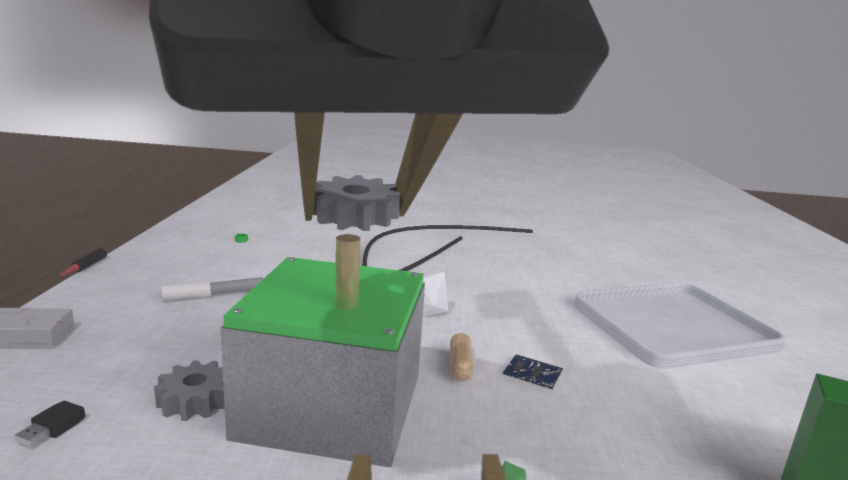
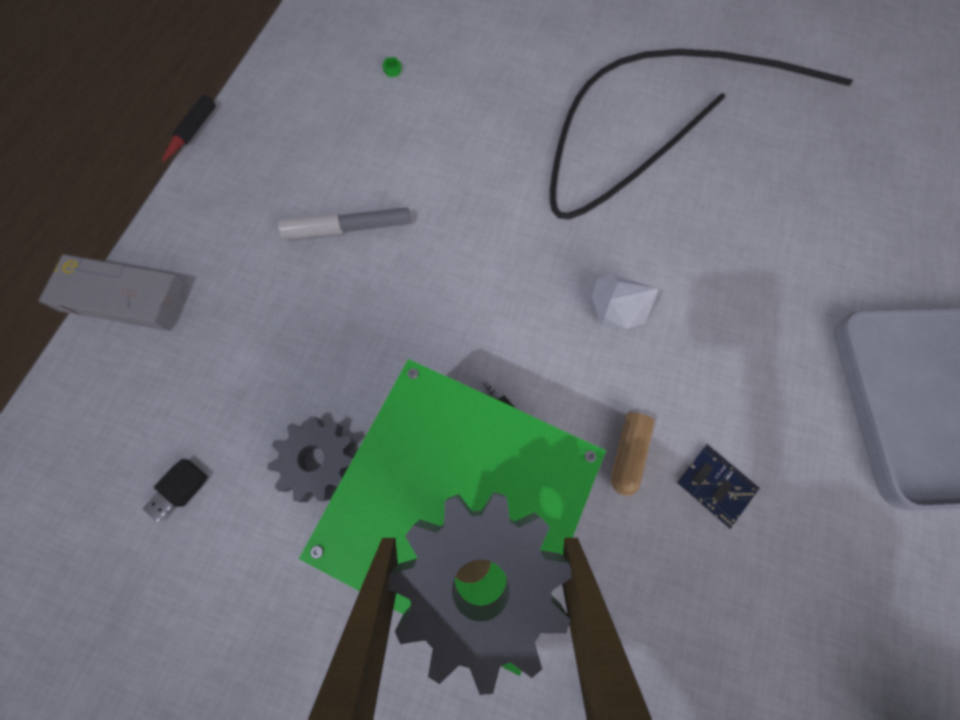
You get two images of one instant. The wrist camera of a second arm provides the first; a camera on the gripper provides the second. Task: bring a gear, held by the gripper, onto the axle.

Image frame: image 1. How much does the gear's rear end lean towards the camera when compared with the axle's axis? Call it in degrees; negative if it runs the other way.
6
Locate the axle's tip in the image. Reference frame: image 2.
(469,559)
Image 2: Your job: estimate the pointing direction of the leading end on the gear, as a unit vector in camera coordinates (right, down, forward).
[0.00, 0.21, 0.98]
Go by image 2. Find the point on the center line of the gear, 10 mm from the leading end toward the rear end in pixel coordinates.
(480,586)
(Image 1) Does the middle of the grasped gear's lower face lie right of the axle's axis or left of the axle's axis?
Right
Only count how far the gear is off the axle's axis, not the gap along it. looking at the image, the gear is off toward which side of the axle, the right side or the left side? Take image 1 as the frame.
the right side
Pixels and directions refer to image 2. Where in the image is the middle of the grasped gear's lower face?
(480,577)
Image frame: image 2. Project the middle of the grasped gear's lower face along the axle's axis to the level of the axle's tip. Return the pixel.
(479,570)
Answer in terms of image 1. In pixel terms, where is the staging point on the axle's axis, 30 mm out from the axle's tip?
(349,185)
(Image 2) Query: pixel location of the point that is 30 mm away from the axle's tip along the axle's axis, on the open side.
(470,571)
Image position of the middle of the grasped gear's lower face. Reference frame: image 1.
(355,213)
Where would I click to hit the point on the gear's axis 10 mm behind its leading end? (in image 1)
(356,196)
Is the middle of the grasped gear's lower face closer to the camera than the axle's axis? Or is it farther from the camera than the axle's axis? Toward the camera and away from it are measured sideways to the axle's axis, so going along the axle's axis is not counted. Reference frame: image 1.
Closer
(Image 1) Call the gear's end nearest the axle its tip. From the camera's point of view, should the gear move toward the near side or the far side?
Toward the far side.
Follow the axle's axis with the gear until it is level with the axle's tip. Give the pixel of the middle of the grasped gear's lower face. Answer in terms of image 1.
(354,239)
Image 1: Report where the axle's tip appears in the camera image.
(348,238)
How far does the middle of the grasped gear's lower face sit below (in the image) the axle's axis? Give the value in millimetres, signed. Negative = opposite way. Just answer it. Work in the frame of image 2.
3.2
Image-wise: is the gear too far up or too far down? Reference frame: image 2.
Too far down
